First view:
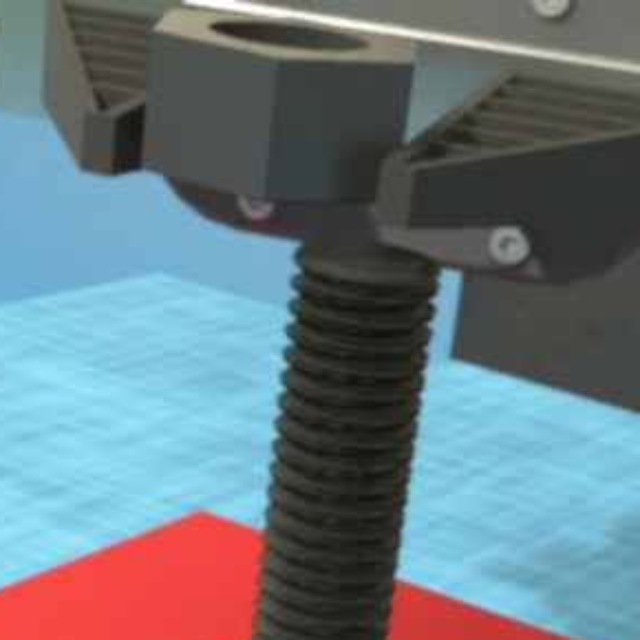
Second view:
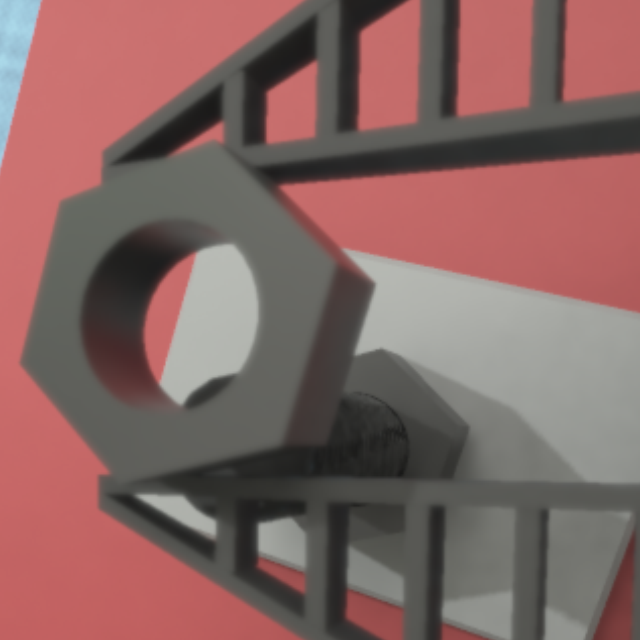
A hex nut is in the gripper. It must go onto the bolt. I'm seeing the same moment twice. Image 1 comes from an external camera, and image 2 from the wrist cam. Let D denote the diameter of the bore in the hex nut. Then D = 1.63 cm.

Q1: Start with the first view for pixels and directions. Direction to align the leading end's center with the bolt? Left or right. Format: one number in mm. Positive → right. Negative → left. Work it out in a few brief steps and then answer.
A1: Leading end at [273, 172], bolt at [368, 256]
Gap along the axis ≈ 6.6 mm
Pushed straight on, it lands at [267, 236]
Its miss has a component of 103.3 px left
Scale that way ≈ 9.64 px/mm
Offset = 103.3 / 9.64 = 10.7 mm
Final answer: 10.7
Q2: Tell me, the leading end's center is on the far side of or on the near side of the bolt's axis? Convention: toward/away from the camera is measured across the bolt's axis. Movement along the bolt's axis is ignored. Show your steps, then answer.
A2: The first view: leading end at [273, 172], bolt at [368, 256]
The second view: leading end at [222, 331], bolt at [237, 449]
Let g be the gap along the axis, d the offset away from the first view's camera, and s the offset to the right in the first view
s ≈ -10.7 mm
In the first view it looks 7.1 mm out along the axis: 0.98 g + 0.21 d + 0.01 s = 7.1
In the second view it looks 1.5 mm out along the axis: 0.32 g - 0.92 d - 0.24 s = 1.5
Solving: g = 6.6 mm, d = 3.5 mm
Final answer: far side
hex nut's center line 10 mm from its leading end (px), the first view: [284, 72]
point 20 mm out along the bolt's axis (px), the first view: [395, 55]
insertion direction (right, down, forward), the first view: [-0.11, 0.90, 0.42]
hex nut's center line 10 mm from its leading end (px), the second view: [181, 321]
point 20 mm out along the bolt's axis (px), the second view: [161, 449]
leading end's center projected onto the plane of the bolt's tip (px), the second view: [244, 337]
